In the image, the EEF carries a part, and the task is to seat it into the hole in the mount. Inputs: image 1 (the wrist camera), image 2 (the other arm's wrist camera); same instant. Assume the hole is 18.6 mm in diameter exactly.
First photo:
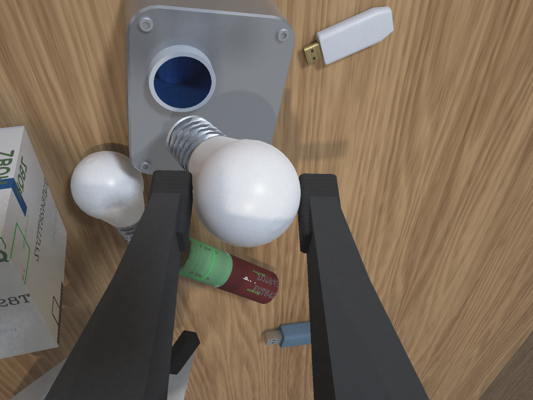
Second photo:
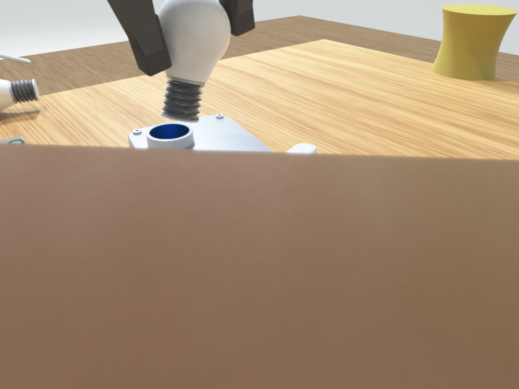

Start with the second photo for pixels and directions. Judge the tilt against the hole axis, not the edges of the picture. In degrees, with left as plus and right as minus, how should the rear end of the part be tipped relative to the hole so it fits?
+15.2°
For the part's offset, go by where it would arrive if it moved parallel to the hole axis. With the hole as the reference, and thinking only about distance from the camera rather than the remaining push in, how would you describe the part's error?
Closer to the camera than the target
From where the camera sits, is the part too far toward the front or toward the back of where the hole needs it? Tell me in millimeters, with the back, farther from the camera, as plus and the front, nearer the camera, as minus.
-13 mm
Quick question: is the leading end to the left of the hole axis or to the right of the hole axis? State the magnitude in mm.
Right, 5 mm
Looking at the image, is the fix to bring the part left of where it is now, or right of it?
The fix is to bring it left.
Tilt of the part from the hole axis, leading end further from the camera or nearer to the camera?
Nearer
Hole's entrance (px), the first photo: (183, 83)
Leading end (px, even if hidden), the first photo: (188, 137)
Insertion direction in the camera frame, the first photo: [-0.26, -0.67, 0.69]
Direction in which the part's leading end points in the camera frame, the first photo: [-0.56, -0.52, 0.64]
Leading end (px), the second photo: (179, 118)
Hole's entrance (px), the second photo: (169, 131)
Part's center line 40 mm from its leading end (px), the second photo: (195, 19)
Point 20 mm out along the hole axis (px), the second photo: (164, 88)
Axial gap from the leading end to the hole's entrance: 11 mm
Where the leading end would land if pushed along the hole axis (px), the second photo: (182, 141)
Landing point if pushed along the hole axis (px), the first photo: (184, 119)
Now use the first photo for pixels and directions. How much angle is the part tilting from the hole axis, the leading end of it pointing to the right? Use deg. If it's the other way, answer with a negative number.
-19.6
